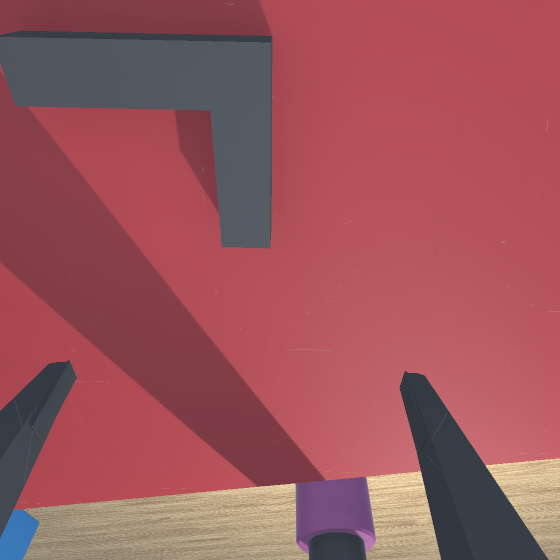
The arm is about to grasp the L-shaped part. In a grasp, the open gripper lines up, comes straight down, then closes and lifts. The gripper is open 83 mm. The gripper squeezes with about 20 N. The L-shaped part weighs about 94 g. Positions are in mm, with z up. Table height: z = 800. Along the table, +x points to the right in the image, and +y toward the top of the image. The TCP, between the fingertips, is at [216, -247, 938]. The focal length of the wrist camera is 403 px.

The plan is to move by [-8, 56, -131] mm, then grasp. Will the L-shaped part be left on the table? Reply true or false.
true
